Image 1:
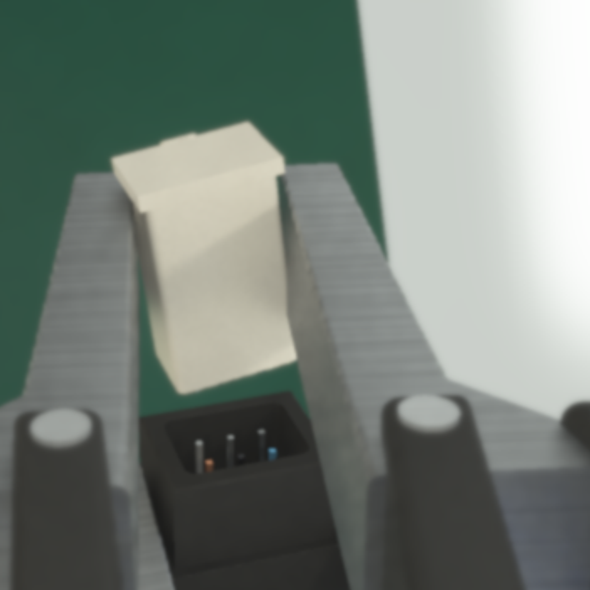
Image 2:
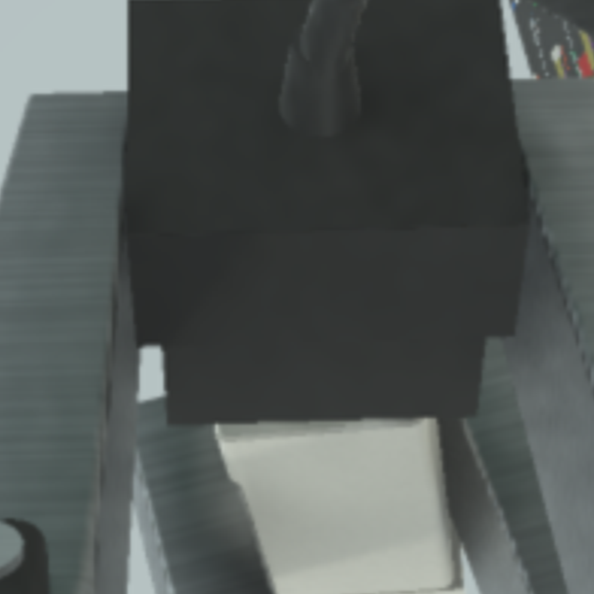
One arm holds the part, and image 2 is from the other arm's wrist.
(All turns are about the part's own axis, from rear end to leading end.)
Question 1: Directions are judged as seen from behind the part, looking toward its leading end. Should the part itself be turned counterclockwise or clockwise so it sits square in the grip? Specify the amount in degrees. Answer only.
clockwise, 16°

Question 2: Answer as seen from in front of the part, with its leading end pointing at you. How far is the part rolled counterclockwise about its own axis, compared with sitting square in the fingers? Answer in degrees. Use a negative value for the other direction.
-16
